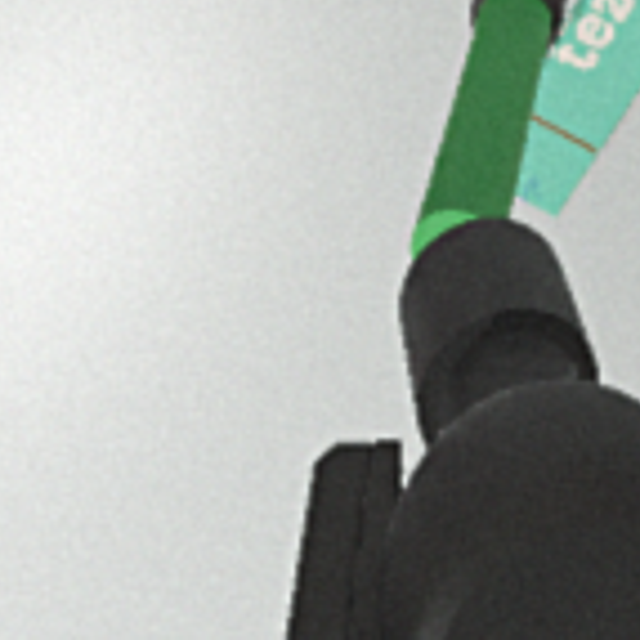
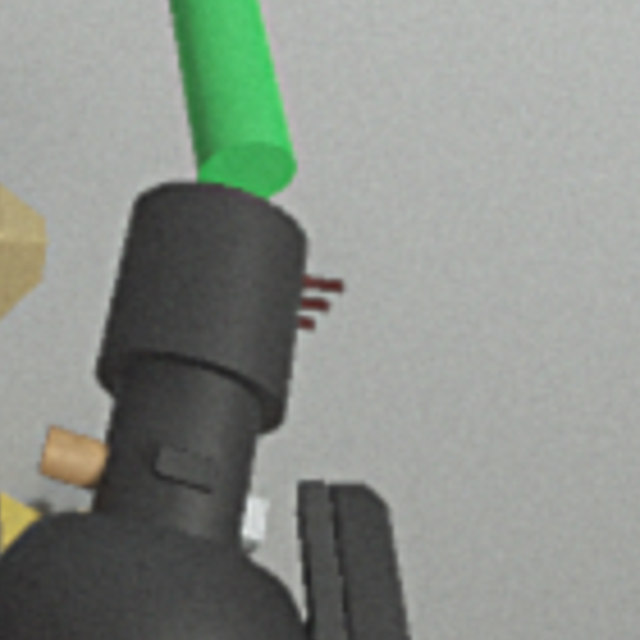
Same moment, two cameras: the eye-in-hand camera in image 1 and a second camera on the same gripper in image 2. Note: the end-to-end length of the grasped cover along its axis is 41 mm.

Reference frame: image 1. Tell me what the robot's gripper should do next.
Tilt the grasped cover's rear end 17 deg left and 12 deg farther from the camera, pivoting on its leading end. Move the grasped cover 3.4 mm left. Then guide it straight on.
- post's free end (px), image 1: [455, 251]
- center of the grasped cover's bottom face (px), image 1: [481, 295]
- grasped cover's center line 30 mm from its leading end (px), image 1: [547, 539]
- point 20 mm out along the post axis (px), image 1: [412, 418]
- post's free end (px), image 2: [247, 174]
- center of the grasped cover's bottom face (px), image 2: [219, 225]
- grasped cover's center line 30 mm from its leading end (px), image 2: [148, 618]
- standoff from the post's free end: 5.0 mm
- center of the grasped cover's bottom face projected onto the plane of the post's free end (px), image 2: [211, 175]
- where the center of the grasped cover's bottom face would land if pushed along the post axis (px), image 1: [490, 257]
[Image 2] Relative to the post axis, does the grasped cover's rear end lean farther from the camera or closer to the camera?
farther
